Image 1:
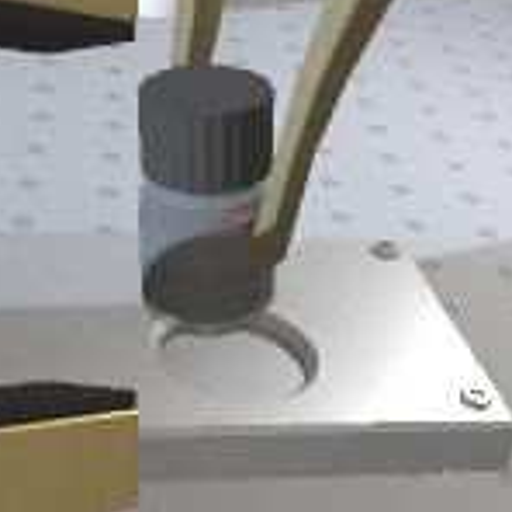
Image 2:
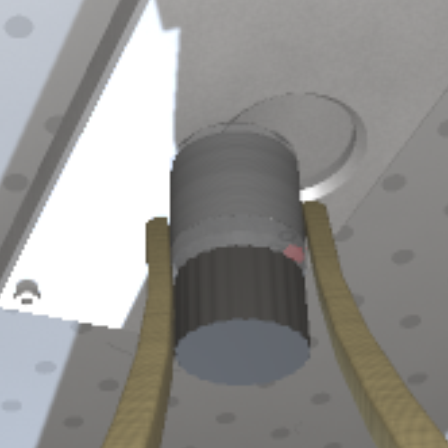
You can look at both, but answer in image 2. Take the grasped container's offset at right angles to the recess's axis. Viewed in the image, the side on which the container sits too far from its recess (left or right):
Left
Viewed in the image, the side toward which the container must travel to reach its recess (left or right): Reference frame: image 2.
Right
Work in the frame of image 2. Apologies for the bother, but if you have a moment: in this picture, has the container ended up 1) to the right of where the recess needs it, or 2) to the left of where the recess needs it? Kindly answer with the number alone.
2
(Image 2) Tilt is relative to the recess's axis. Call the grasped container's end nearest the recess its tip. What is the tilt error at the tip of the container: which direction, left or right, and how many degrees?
Right, 7°
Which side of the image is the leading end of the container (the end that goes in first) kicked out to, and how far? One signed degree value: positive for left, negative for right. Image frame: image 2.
-7°
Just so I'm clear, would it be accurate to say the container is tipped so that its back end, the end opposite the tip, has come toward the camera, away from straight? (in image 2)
No
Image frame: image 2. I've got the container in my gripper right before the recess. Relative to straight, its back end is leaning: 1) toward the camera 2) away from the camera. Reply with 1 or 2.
2
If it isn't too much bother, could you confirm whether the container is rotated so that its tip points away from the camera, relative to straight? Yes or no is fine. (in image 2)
No
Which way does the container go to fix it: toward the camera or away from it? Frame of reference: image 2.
Away from the camera, 3.9 mm.
